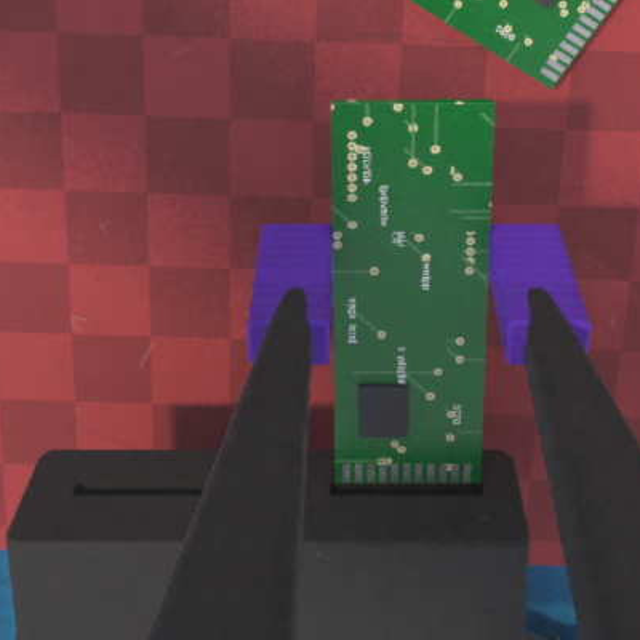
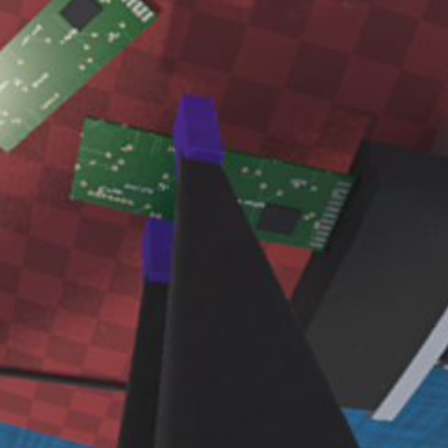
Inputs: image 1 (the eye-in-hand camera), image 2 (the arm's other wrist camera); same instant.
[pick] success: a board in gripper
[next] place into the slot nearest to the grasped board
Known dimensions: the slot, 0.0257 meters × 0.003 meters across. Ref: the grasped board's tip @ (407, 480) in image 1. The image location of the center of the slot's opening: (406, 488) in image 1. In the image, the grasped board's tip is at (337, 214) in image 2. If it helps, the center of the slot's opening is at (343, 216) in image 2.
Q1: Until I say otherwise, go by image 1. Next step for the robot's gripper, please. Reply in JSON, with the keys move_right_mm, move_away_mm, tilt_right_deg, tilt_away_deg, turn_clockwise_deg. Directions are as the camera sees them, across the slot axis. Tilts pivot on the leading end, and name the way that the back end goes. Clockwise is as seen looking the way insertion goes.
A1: {"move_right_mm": 0.0, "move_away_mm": -0.1, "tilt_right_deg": 0, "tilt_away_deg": 0, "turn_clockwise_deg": 0}
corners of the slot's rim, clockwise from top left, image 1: (330, 482), (482, 482), (484, 495), (330, 495)
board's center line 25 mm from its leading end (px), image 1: (409, 351)
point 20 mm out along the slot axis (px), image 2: (269, 201)
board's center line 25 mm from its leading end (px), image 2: (245, 196)
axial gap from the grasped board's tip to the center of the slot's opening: 2 mm
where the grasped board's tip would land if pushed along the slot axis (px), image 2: (343, 215)
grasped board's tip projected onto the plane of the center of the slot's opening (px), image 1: (407, 488)
